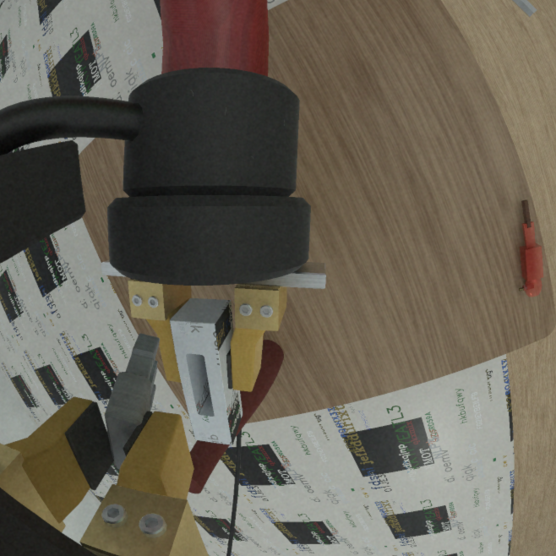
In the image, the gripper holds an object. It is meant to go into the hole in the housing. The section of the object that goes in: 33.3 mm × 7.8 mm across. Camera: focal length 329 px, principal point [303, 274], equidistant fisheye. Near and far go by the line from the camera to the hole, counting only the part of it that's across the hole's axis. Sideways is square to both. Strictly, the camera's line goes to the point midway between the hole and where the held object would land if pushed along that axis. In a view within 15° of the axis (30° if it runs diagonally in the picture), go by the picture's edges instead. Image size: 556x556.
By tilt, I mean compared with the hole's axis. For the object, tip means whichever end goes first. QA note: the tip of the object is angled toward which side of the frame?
Left

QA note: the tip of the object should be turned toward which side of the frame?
Right

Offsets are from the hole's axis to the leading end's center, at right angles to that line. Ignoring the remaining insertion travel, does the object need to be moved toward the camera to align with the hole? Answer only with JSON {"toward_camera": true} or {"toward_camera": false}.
{"toward_camera": false}

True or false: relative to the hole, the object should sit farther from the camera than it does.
True

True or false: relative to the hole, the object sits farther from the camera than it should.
False

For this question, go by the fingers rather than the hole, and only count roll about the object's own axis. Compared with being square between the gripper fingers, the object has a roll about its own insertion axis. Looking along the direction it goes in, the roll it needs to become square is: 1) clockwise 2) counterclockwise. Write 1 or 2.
2

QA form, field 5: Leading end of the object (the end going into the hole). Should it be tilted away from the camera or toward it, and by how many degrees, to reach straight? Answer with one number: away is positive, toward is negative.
4°

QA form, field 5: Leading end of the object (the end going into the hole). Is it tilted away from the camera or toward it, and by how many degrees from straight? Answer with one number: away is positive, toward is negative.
-4°

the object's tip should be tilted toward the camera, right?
no

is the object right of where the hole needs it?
no

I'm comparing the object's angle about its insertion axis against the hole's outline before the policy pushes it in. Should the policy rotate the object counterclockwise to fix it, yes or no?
Yes.
